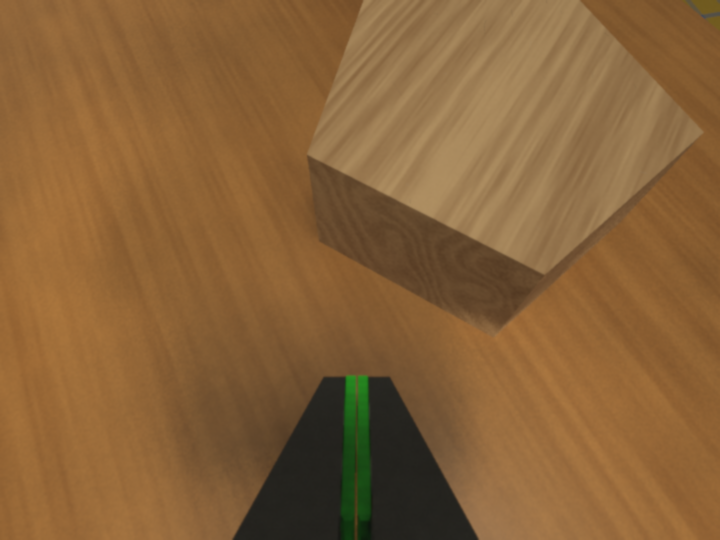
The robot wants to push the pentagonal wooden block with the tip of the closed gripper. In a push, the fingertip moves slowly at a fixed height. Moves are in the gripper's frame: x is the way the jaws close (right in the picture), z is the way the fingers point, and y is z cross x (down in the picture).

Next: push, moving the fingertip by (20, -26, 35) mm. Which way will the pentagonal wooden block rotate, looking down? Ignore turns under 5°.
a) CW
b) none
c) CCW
b

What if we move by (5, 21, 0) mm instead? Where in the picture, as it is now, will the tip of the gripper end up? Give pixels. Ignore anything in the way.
(381, 487)
